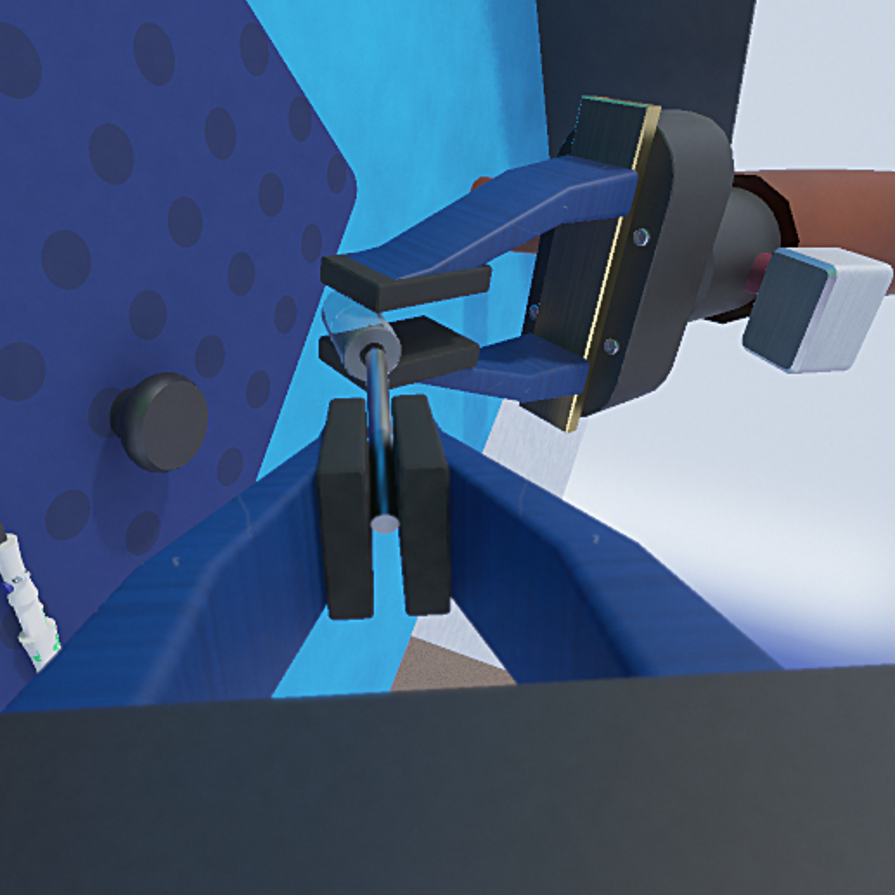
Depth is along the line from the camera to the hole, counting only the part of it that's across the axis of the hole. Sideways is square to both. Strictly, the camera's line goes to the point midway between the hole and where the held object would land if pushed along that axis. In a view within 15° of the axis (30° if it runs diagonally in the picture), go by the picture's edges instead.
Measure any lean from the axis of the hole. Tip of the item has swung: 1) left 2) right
2

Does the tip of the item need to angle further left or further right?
Further left

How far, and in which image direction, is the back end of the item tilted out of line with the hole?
15° to the left

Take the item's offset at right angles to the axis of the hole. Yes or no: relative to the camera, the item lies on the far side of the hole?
No

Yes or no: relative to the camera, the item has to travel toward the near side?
No
